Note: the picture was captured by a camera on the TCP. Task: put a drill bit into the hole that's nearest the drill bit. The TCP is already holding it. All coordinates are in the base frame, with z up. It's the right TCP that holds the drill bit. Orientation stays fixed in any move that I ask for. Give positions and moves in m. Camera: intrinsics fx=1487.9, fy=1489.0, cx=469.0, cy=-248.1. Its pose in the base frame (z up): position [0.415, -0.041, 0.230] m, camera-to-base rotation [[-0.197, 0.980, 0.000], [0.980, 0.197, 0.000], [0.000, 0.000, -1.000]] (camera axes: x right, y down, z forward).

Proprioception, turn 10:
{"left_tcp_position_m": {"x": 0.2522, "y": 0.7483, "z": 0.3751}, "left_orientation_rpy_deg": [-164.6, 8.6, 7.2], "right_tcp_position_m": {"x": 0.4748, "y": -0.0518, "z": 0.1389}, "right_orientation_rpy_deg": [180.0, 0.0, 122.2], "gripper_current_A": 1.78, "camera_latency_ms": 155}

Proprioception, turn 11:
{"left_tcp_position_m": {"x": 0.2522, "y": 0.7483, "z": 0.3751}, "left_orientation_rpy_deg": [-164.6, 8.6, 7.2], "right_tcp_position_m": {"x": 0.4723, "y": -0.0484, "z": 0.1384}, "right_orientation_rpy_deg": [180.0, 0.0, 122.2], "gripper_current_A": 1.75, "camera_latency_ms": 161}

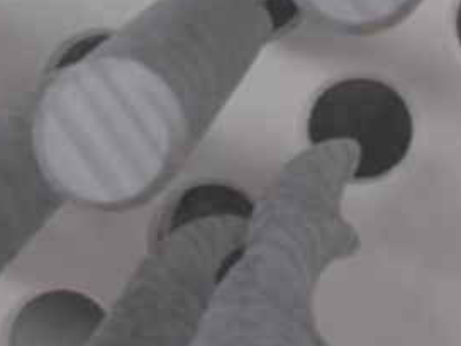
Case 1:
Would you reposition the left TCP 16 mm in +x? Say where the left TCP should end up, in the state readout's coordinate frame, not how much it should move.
{"x": 0.2682, "y": 0.7483, "z": 0.3751}
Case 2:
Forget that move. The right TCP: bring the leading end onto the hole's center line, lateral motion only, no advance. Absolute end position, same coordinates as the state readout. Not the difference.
{"x": 0.4697, "y": -0.0454, "z": 0.1384}
